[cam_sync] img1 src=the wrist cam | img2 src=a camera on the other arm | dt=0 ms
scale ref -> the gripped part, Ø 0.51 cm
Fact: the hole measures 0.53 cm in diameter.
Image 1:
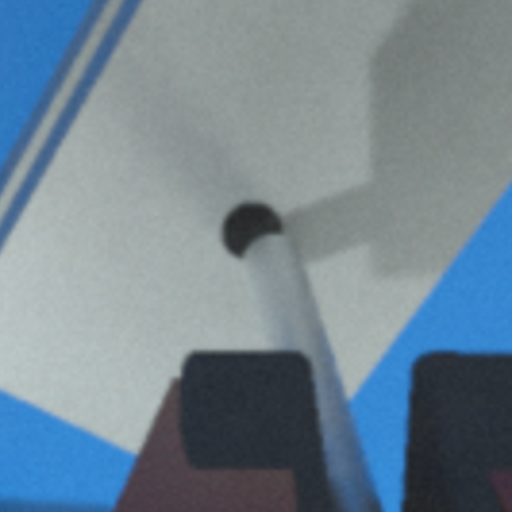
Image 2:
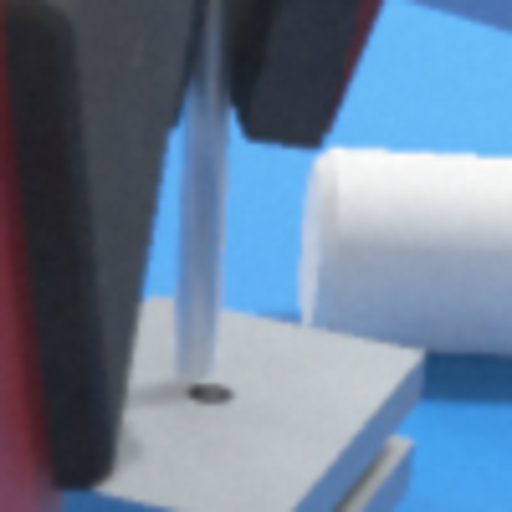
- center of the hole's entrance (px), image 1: (251, 231)
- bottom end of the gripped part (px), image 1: (272, 261)
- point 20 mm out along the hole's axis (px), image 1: (288, 341)
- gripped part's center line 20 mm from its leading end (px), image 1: (313, 401)
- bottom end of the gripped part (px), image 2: (194, 371)
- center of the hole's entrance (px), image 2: (210, 393)
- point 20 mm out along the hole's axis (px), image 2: (225, 220)
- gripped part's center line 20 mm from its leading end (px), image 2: (203, 191)
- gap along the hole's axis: 1.9 mm
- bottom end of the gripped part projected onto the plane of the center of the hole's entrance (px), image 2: (193, 386)
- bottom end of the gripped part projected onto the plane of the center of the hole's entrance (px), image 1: (269, 252)
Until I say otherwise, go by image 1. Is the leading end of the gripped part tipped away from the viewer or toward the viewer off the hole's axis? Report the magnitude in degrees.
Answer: 7° toward
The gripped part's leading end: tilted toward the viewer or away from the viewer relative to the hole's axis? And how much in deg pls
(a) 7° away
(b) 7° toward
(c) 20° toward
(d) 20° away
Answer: b
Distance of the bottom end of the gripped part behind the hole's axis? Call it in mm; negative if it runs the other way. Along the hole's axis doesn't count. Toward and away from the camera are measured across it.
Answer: 2.3
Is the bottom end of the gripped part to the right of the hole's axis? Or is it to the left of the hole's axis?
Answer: right
